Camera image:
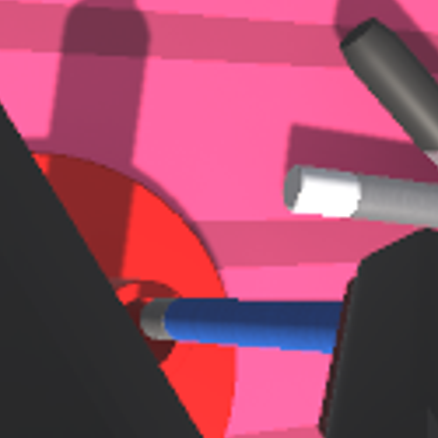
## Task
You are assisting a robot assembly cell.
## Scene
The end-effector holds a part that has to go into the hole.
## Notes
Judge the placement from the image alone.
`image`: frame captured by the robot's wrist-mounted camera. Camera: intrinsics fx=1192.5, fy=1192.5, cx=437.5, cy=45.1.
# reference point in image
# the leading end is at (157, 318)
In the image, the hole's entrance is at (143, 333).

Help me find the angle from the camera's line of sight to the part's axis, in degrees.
22.7 degrees
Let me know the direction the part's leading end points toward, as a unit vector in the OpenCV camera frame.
[-0.58, 0.16, 0.80]
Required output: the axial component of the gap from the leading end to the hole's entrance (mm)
2.1 mm
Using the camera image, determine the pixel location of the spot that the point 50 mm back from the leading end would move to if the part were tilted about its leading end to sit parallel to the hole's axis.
(284, 334)
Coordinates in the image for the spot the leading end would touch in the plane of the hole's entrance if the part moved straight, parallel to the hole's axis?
(153, 317)
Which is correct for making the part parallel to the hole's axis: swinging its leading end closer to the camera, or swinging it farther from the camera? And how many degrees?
farther, 2.1 degrees
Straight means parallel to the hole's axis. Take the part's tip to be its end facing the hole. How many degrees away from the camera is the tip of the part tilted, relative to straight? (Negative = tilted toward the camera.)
-2.1°
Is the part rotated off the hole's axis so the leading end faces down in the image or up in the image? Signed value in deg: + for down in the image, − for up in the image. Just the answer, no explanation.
1.7
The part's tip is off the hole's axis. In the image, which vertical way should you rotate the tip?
Up
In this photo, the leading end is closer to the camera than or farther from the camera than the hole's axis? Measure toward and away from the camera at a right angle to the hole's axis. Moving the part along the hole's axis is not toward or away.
farther
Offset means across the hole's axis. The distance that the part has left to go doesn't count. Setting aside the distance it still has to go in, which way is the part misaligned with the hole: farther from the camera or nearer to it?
Farther
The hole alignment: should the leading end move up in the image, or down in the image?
down
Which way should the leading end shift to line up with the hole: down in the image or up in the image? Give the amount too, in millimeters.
down, 3.0 mm
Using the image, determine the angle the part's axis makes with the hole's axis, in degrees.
2.7 degrees
